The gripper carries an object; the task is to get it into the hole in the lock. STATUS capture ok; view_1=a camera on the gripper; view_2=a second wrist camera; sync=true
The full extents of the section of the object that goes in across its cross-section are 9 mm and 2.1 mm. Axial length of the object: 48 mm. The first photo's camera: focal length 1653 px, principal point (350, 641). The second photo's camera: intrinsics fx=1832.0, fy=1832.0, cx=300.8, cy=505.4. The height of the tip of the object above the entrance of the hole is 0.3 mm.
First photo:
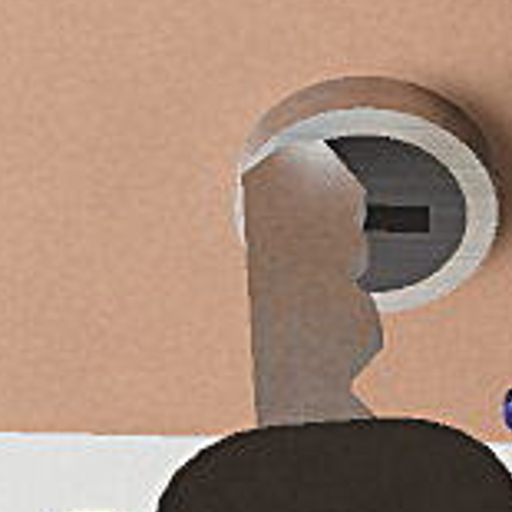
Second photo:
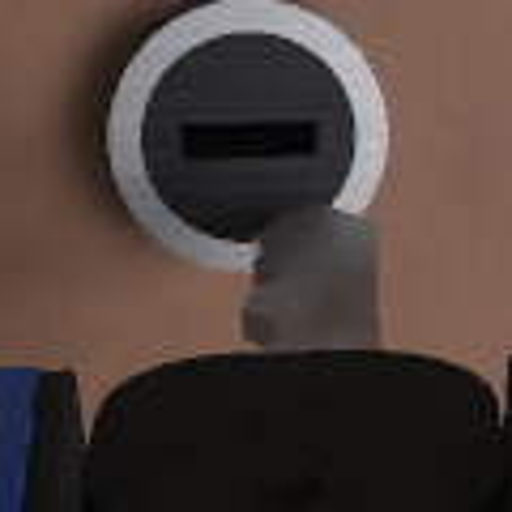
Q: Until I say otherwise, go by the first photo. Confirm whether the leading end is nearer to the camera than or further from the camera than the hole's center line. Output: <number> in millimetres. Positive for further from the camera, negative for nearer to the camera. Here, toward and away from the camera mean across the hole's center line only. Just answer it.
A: -5.8
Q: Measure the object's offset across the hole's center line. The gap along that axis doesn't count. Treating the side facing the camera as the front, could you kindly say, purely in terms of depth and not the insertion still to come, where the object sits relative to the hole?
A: In front of it
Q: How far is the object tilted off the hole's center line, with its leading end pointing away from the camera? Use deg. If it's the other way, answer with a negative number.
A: 0
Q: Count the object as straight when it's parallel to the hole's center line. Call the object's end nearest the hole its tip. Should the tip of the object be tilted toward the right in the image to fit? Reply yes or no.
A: yes
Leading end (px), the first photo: (304, 153)
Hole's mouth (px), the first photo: (365, 217)
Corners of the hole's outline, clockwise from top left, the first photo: (301, 203), (430, 205), (429, 232), (302, 229)
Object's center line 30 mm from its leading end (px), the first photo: (334, 481)
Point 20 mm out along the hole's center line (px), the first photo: (358, 423)
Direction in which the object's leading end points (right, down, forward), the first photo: [-0.08, -0.82, 0.56]
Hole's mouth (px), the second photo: (249, 140)
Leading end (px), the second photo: (313, 221)
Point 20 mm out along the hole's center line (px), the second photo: (266, 238)
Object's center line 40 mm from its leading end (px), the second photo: (294, 482)
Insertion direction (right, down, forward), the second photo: [-0.08, -0.47, 0.88]
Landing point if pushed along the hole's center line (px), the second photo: (312, 220)
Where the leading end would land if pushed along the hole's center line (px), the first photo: (304, 150)
